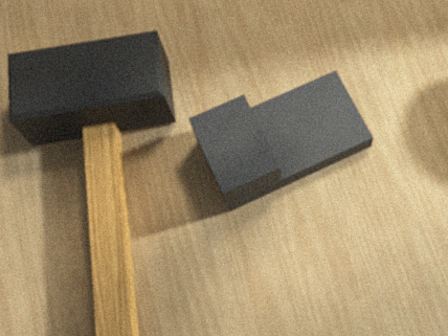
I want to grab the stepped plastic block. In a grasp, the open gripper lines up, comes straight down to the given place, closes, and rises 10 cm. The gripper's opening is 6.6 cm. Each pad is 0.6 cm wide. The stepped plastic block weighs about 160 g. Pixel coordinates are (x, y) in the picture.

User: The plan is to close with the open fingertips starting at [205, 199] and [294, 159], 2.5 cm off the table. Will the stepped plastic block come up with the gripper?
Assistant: Yes
